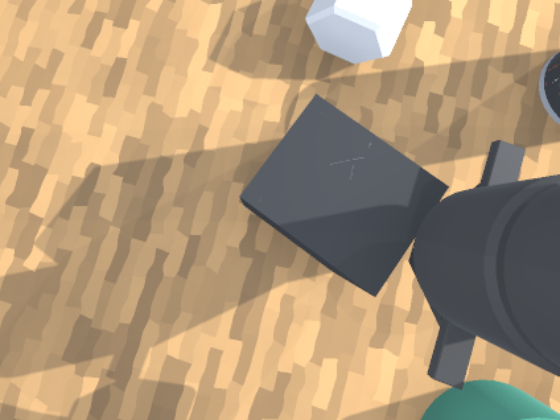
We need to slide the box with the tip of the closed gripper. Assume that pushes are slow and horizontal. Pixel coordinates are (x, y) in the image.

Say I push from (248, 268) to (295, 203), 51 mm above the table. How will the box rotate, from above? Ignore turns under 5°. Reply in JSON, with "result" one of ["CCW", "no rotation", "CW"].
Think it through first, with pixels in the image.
In the image, it goes mostly up.
The center of mass is at (326, 198).
The push's line passes left of the center of mass.
Pushing up, left of the center of mass, turns it clockwise.
Answer: {"result": "CW"}
